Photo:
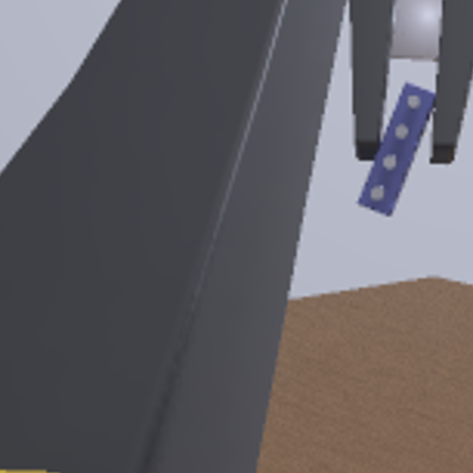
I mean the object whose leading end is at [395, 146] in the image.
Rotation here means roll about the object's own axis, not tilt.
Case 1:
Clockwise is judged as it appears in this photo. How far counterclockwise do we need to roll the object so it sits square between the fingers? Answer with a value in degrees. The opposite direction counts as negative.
18
